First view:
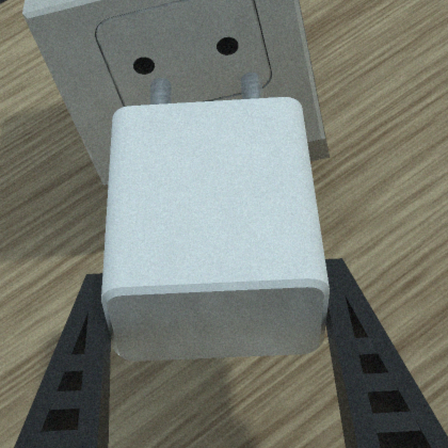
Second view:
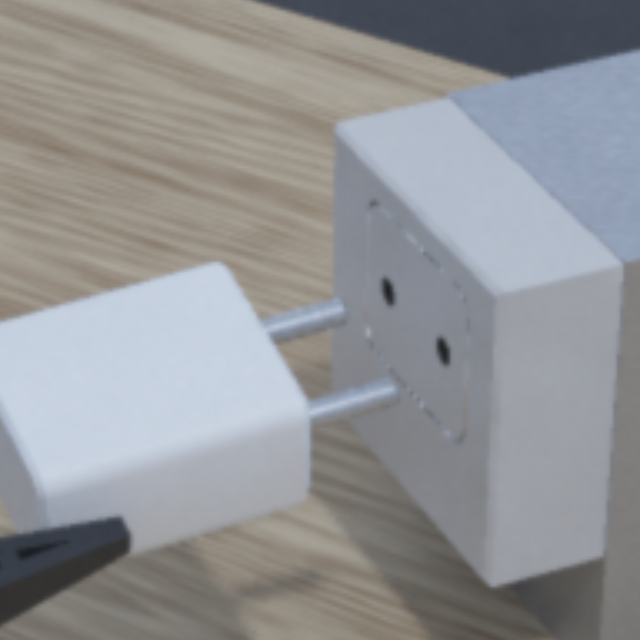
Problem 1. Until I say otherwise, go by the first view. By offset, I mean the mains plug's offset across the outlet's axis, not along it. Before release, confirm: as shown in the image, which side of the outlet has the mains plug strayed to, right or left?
Right
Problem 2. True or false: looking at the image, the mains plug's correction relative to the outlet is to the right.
False
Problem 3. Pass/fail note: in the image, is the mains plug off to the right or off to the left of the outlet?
Off to the right
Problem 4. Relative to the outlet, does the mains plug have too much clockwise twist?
Yes.
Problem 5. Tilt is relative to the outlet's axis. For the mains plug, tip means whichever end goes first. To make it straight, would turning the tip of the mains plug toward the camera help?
No
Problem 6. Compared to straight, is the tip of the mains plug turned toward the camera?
Yes
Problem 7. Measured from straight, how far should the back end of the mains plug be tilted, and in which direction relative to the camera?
4.4°, toward the camera
